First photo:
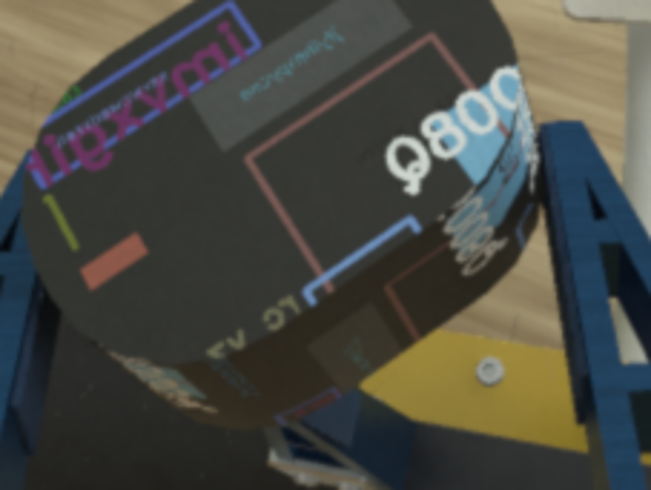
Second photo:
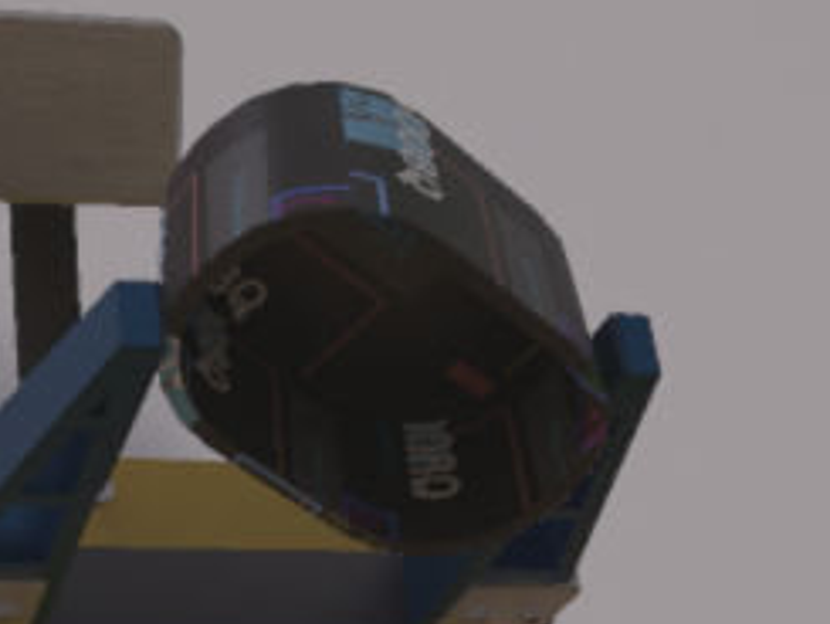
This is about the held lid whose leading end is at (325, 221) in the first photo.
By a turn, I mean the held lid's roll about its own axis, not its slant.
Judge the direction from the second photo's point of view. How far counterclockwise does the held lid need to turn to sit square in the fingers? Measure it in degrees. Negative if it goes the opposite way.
29.7

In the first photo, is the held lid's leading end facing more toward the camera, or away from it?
Away

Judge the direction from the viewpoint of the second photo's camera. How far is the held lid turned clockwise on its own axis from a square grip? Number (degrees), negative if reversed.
29.7

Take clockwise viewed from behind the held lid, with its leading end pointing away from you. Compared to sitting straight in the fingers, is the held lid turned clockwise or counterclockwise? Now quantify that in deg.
Counterclockwise, 29.7 degrees

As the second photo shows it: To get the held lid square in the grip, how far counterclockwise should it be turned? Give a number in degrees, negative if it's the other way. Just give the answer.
29.7
